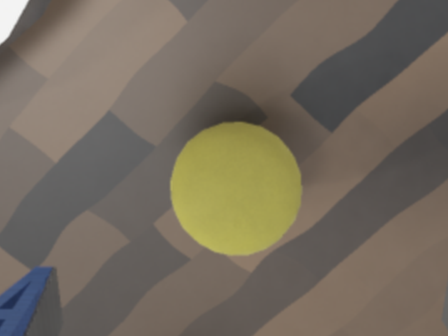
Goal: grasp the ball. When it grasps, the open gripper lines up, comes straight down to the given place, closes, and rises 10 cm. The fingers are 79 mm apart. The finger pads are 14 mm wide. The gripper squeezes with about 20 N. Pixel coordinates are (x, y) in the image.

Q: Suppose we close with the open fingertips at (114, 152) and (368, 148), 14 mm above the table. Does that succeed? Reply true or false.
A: true
